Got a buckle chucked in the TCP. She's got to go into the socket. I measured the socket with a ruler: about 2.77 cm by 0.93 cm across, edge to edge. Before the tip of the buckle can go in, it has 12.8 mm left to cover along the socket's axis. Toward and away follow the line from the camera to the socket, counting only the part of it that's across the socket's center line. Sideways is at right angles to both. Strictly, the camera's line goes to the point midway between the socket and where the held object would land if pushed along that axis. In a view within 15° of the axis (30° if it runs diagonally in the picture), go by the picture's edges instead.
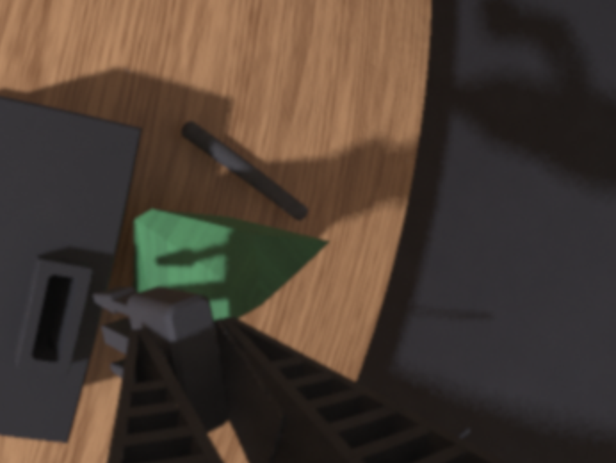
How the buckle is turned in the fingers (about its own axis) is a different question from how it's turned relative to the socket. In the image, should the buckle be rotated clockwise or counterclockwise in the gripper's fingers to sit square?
clockwise
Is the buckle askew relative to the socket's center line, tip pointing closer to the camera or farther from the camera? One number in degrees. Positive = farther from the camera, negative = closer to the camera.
4
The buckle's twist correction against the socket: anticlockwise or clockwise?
The twist correction is clockwise.
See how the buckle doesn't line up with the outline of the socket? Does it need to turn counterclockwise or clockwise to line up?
clockwise
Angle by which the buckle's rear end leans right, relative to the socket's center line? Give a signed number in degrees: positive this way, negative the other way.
10
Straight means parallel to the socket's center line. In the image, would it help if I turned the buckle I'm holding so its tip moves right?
Yes
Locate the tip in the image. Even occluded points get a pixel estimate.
[115, 329]
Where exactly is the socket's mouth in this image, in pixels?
[54, 319]
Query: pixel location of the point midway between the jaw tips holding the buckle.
[180, 355]
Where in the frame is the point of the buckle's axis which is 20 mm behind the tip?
[145, 343]
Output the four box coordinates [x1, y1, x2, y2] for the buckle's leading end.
[93, 286, 135, 371]
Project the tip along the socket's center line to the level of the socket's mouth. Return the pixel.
[104, 315]
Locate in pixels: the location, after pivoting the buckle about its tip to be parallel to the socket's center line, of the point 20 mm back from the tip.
[135, 356]
